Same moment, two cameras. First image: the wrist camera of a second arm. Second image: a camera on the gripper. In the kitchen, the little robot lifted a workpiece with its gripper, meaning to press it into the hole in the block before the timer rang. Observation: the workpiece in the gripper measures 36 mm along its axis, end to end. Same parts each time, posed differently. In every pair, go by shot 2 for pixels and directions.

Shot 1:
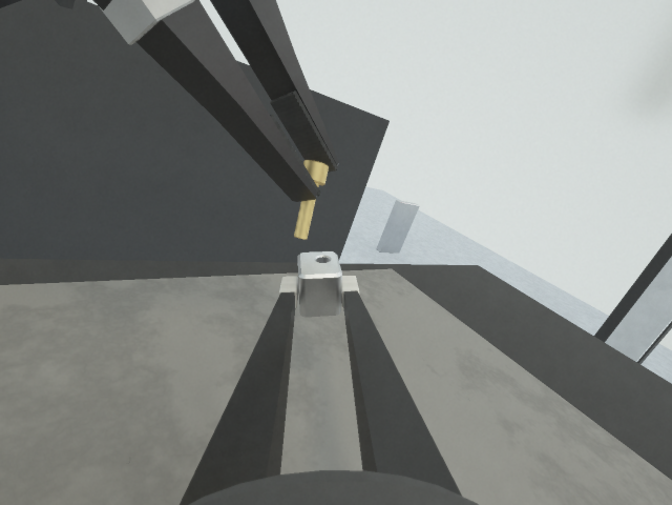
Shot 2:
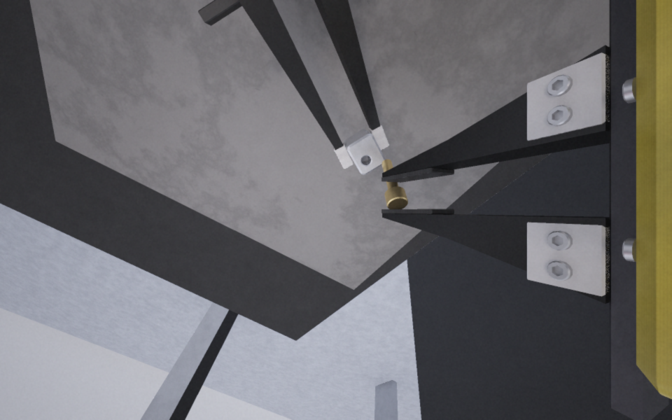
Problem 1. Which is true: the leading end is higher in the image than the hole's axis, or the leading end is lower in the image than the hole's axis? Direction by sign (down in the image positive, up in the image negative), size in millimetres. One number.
-0.7
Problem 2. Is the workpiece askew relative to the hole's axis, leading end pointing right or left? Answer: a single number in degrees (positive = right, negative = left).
+1
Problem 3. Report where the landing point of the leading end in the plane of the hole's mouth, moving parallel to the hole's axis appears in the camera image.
(383, 159)
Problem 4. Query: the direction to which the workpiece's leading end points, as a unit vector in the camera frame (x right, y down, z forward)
[-0.05, -0.78, 0.62]
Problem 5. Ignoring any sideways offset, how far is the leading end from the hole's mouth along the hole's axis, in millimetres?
8.8 mm

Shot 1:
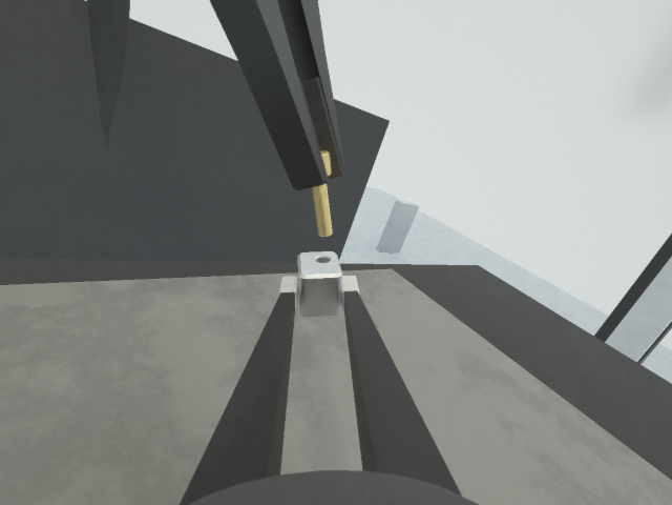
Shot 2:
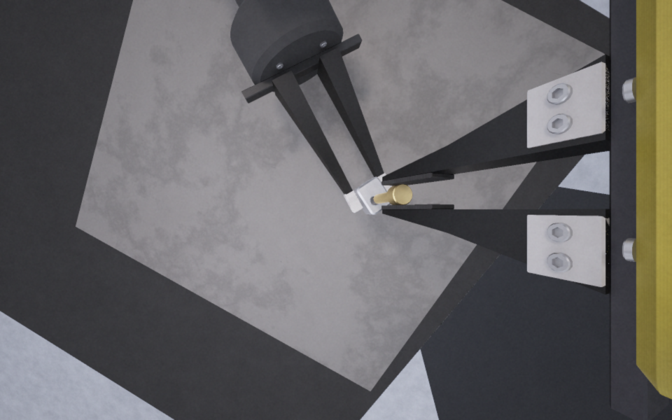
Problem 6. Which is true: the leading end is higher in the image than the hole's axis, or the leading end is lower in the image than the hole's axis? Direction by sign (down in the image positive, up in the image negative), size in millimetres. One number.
-0.6
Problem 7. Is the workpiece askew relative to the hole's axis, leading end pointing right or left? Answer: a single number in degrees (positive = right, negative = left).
-7
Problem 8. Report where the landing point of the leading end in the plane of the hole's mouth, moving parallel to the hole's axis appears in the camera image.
(372, 199)
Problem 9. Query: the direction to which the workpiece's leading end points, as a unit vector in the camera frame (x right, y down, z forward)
[-0.23, 0.03, 0.97]
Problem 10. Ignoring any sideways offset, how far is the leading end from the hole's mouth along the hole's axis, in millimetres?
13.5 mm

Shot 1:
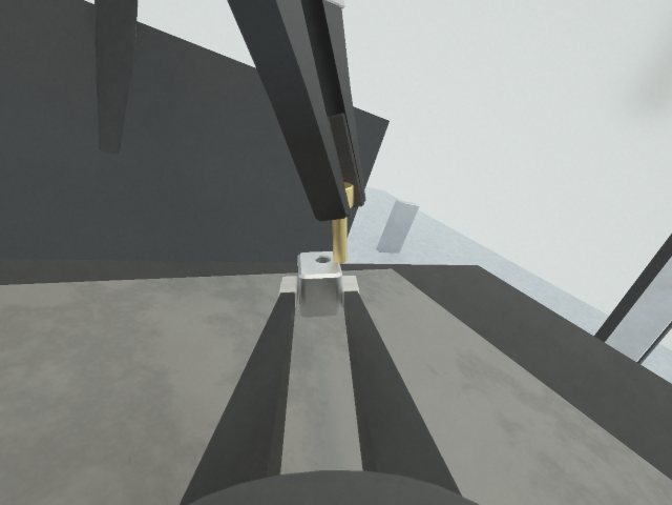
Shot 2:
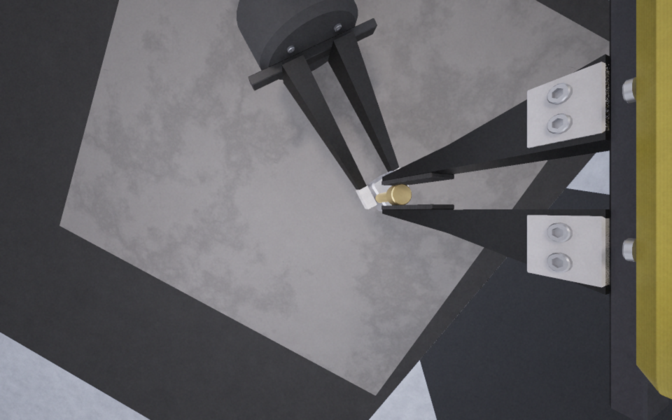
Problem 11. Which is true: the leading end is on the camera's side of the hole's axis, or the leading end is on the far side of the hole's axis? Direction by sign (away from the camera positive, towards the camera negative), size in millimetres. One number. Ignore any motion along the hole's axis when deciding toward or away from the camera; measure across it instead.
-8.5
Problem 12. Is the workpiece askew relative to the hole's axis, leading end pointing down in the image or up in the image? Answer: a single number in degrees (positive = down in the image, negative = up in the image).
0
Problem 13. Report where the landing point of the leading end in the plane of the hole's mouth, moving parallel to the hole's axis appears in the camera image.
(379, 198)
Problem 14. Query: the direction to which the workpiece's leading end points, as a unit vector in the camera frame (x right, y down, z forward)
[-0.17, 0.01, 0.99]
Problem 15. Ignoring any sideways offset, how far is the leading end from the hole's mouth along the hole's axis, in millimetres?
0.7 mm

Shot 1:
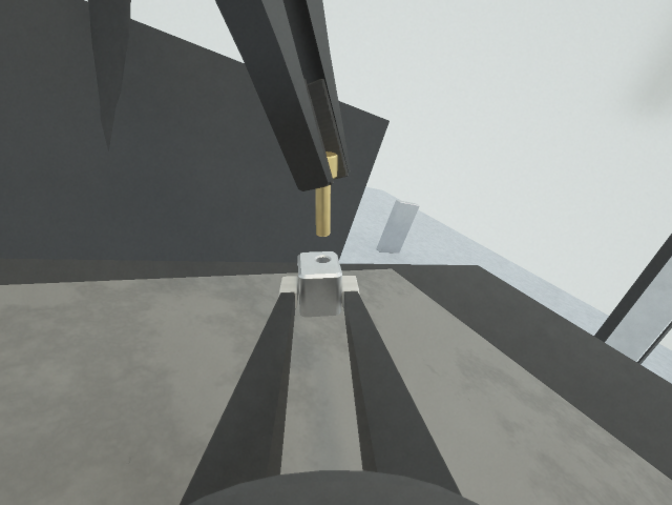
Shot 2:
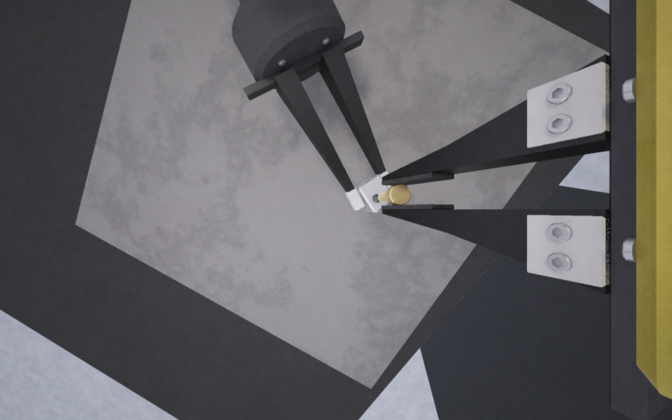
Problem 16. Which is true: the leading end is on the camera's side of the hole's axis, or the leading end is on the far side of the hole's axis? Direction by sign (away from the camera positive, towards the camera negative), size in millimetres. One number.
0.0
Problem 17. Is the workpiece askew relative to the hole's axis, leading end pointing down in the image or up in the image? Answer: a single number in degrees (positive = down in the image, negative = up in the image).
0
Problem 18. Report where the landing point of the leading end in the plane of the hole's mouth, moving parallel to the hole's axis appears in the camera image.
(377, 198)
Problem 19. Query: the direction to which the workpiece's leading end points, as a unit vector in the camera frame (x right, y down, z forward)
[-0.10, 0.00, 0.99]
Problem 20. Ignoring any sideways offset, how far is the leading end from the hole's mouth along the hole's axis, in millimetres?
12.9 mm

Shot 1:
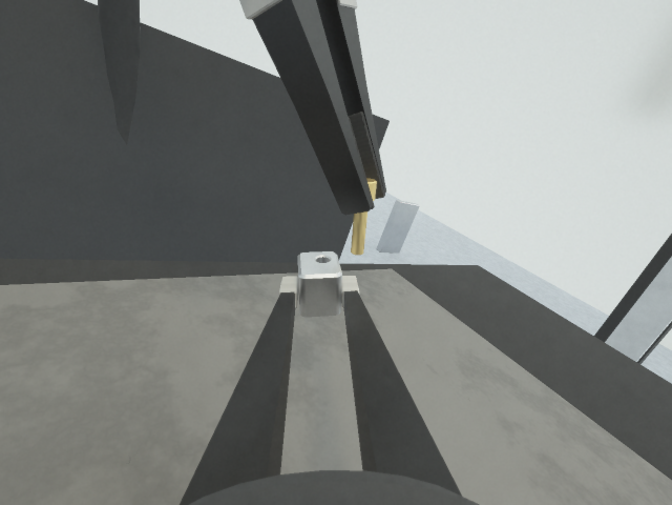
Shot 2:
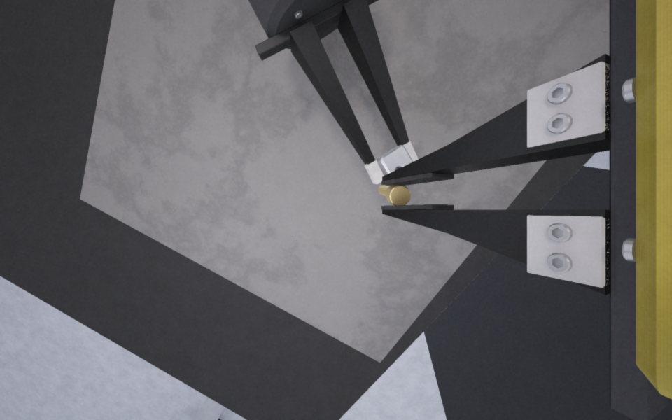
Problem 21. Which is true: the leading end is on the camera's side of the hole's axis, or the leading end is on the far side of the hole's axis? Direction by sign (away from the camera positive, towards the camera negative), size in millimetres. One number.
-13.5
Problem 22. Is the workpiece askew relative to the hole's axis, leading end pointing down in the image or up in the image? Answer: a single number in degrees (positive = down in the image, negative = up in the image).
-5
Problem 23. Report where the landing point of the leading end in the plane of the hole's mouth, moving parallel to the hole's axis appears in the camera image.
(382, 189)
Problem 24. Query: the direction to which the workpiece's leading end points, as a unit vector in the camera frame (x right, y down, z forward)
[-0.10, -0.18, 0.98]
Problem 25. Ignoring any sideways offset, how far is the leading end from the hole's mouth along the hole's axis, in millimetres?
0.4 mm
